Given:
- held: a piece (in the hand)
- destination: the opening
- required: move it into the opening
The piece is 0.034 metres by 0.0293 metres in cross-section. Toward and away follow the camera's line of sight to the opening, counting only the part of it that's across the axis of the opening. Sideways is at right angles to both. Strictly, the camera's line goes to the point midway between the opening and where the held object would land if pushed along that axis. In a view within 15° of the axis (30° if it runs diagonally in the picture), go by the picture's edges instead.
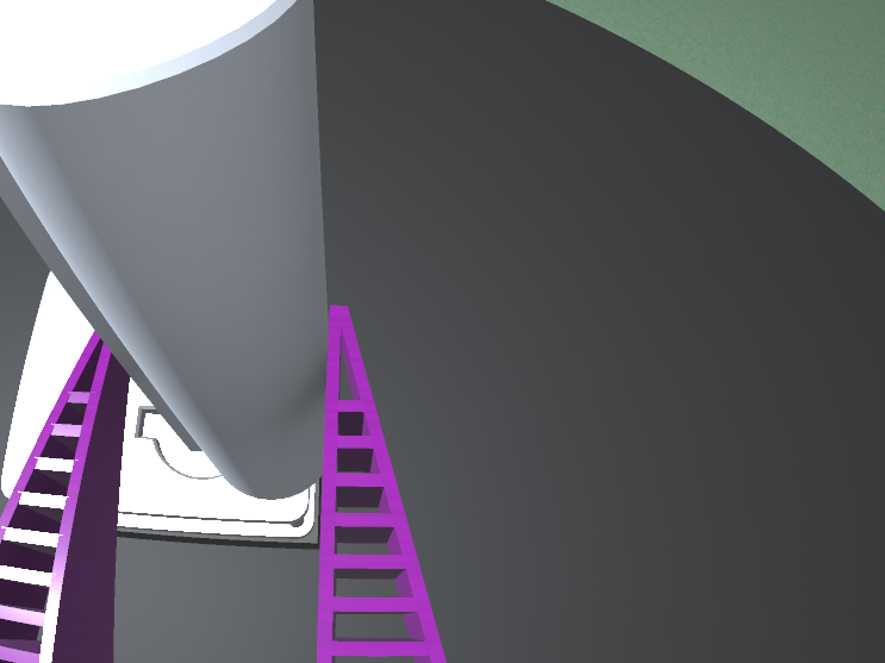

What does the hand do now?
Move the piece 13.5 mm to the left and 20.6 mm further from the camera. Then slide it straight in.
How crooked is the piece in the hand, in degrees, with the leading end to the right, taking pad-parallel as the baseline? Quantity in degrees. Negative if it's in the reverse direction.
0
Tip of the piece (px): (272, 439)
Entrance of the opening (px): (205, 424)
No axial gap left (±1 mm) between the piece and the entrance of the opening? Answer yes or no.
No
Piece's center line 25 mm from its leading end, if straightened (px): (258, 401)
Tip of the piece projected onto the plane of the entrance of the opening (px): (282, 464)
